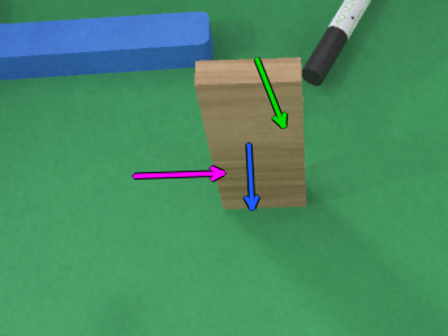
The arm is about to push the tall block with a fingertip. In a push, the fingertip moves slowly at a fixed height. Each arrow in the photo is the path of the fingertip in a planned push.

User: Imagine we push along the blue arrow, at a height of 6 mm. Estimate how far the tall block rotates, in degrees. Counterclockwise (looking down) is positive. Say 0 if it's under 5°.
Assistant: 56
